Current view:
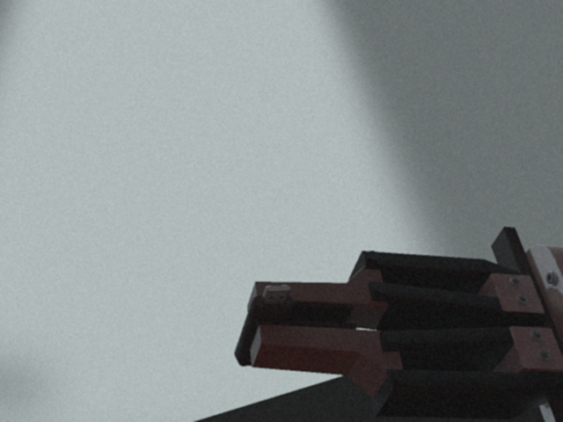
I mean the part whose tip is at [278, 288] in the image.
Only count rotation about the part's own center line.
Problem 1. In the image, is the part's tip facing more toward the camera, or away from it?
Toward

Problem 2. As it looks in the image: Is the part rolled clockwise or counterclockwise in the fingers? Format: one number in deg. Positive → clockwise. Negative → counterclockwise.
-6
